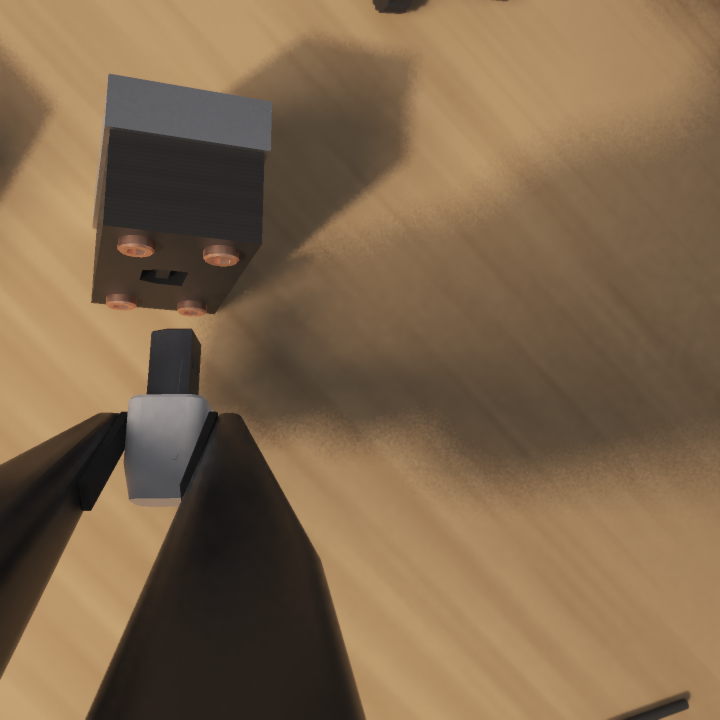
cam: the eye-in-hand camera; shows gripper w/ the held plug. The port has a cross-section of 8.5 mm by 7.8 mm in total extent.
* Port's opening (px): [163, 277]
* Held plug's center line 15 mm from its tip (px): [170, 419]
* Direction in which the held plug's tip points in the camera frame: [0.00, -0.95, 0.32]
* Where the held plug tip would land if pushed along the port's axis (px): [179, 273]

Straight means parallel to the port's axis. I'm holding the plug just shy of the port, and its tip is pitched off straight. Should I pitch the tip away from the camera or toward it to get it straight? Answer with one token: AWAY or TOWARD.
TOWARD

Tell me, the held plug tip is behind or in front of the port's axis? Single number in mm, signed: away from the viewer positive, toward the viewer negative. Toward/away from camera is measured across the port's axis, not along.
-2.9

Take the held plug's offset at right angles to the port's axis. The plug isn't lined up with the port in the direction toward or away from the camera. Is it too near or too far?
Too near

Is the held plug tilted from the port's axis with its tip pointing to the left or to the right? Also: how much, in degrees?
1° right

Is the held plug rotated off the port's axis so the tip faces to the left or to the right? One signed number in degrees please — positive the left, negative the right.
-1

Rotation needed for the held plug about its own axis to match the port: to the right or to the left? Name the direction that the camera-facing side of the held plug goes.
Right

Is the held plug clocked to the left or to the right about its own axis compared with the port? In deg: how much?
20° left

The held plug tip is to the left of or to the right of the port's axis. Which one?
Right

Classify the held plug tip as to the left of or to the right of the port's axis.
Right
